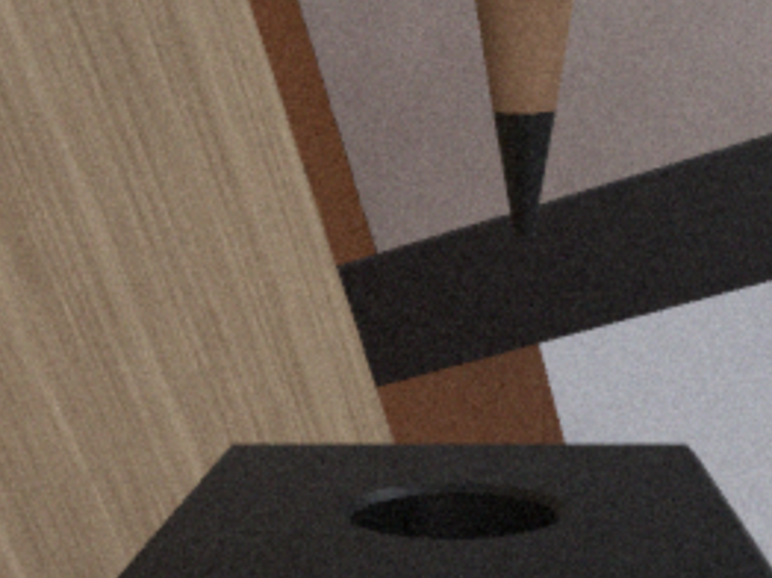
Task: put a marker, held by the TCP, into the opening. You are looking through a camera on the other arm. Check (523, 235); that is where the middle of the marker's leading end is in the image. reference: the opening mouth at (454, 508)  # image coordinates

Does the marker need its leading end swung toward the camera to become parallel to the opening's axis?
Yes

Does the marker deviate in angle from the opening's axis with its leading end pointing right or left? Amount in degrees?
1 degree right

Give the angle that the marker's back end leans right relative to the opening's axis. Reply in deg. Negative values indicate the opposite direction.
-1

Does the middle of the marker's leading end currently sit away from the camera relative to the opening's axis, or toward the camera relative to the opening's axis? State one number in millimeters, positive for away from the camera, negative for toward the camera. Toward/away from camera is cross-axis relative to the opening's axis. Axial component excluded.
0.2

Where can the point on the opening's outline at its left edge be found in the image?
(350, 508)

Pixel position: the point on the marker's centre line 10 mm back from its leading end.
(524, 79)

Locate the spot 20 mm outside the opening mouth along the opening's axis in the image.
(451, 237)

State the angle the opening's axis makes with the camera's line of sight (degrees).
76

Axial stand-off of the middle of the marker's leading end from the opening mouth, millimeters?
20.1 mm

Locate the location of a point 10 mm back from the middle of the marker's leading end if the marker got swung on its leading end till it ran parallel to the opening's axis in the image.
(525, 79)

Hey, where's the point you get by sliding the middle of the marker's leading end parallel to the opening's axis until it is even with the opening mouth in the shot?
(520, 508)
